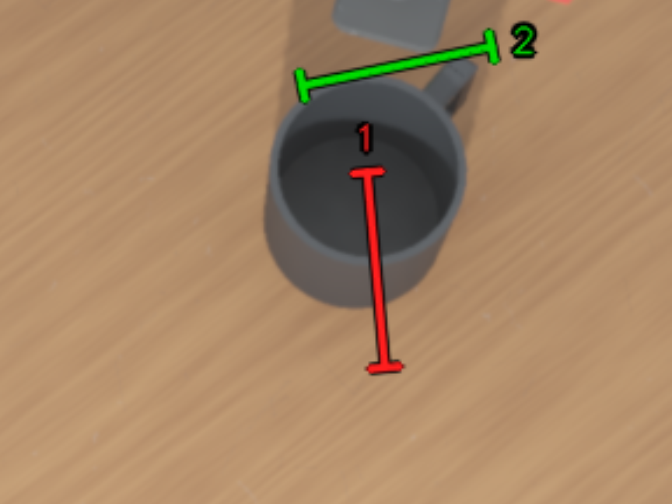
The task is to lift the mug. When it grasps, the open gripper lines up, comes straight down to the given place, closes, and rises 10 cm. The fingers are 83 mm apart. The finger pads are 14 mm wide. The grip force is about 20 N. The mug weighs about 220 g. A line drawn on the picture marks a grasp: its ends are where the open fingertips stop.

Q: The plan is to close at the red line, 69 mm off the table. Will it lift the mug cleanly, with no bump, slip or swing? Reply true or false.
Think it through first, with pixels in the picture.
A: Open fingertips: [367, 172] and [384, 367]
Way in: clear.
The fingers overlap it by 19 mm from their tips.
Width at the pads: 3 mm
Once gripped, the pads press on it head-on.
Weight: about 220 g
Center of mass: [368, 189], 43 mm horizontally from the middle of where it's gripped
The pads can hold that.
Answer: true
